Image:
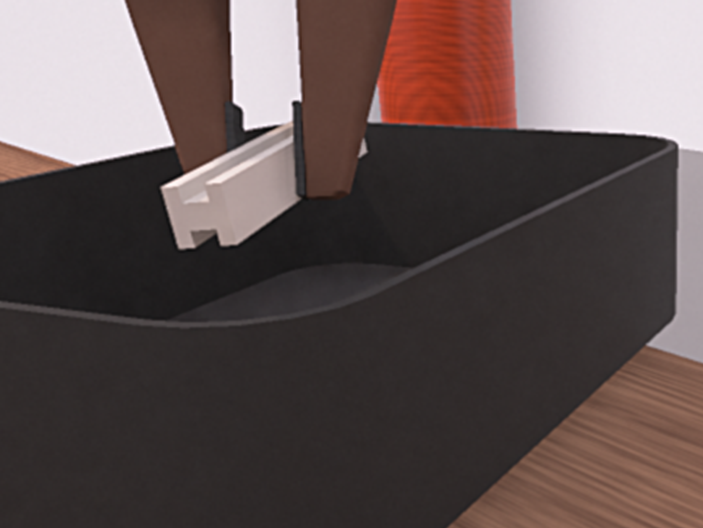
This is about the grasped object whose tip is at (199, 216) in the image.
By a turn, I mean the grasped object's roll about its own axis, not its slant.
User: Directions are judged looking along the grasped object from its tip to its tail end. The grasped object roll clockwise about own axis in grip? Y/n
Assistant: No
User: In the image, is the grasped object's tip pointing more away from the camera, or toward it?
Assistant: Toward
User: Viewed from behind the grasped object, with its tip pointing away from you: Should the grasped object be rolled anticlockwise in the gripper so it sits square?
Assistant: Yes
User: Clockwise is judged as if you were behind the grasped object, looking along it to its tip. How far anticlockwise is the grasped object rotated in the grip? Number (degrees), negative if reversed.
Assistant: -4.7
